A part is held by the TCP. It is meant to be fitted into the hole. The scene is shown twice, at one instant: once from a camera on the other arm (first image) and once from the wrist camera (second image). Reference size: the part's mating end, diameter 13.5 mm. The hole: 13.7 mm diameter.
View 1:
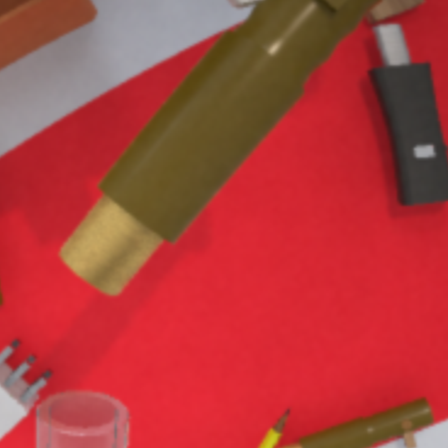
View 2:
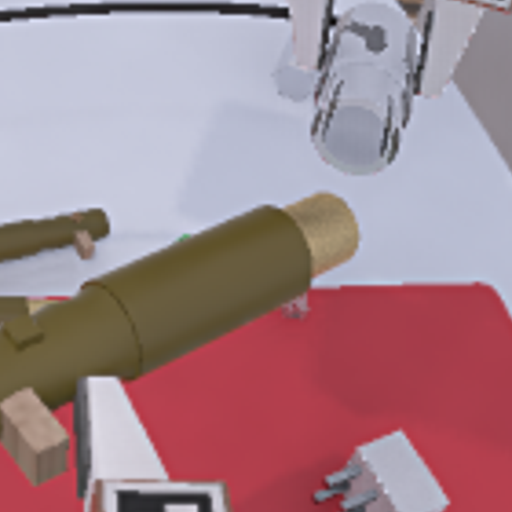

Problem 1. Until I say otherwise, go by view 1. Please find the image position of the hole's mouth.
(83,410)
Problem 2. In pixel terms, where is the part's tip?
(88,273)
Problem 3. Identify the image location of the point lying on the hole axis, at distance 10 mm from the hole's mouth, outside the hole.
(84,364)
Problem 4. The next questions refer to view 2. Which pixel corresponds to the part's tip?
(333,226)
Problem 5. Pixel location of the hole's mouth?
(355,136)
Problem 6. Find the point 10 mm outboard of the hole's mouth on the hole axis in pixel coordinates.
(349,160)
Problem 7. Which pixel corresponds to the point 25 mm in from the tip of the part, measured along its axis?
(233,273)
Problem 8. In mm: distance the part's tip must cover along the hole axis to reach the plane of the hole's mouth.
26.6 mm
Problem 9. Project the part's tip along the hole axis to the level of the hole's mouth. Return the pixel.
(351,156)
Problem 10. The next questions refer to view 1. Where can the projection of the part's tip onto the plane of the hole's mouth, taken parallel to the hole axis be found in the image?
(83,399)
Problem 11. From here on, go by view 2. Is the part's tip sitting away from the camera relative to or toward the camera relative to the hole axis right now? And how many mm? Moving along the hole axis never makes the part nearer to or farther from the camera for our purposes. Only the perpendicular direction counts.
4.7 mm away
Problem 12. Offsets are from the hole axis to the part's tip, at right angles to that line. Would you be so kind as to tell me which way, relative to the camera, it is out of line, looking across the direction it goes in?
Away from the camera
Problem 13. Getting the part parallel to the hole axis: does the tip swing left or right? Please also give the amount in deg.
34.8 degrees left
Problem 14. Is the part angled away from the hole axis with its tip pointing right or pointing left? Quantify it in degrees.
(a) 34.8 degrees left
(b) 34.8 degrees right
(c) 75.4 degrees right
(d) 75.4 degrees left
b
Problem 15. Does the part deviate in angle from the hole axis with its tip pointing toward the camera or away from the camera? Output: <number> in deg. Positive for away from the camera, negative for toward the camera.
-3.3
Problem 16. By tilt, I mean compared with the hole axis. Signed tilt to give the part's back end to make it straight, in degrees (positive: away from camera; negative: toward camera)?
-3.3°
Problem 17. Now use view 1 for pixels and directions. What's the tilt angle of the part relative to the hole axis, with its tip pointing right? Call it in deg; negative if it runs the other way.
-34.9
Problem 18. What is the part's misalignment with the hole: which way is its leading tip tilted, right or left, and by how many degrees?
Left, 34.9 degrees
